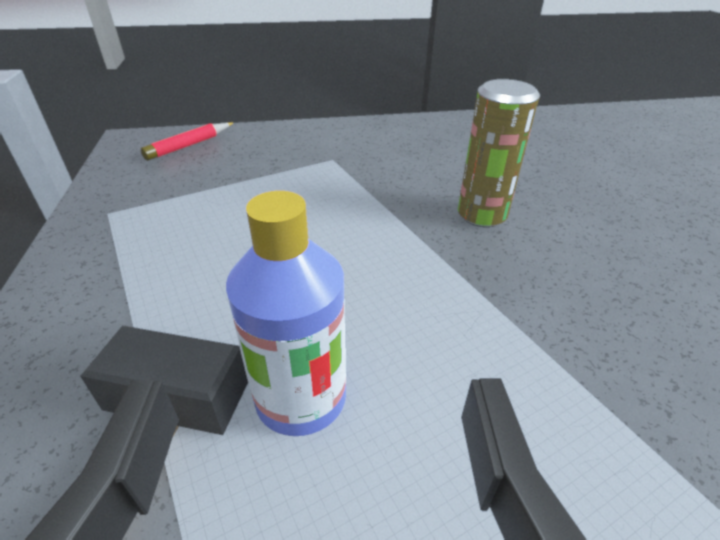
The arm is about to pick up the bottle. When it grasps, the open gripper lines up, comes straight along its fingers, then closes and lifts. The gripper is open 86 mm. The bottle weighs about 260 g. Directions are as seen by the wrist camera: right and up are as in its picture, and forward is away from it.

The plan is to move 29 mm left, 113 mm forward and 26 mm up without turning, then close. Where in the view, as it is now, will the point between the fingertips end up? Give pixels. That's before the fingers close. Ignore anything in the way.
(284, 290)

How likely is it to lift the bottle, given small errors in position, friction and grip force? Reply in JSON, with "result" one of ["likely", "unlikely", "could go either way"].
{"result": "likely"}

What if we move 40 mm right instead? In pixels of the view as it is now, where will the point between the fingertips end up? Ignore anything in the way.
(456, 399)
